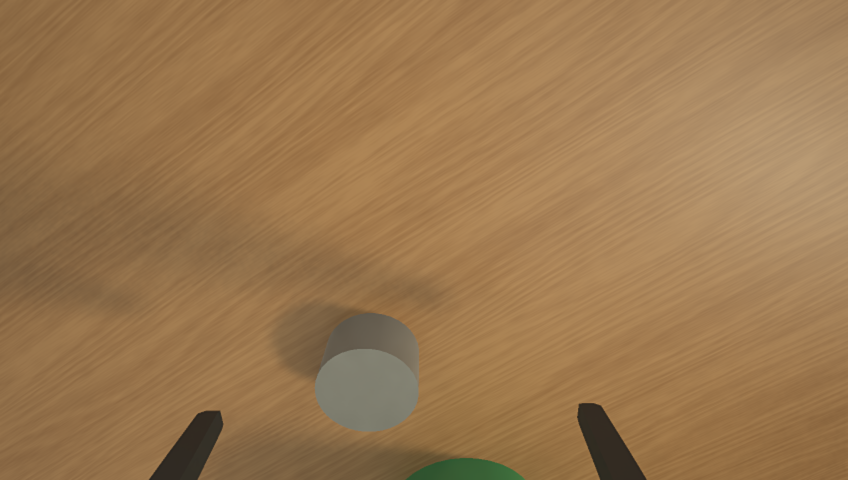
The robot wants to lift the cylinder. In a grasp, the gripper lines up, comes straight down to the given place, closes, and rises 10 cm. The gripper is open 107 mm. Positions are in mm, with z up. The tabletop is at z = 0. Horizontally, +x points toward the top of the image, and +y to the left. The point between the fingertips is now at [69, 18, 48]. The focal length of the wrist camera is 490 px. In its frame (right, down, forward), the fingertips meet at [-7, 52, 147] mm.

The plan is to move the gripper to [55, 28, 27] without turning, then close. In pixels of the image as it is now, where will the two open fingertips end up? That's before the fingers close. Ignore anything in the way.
[222, 402] and [526, 396]

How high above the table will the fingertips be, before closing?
27 mm

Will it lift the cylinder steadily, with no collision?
No.
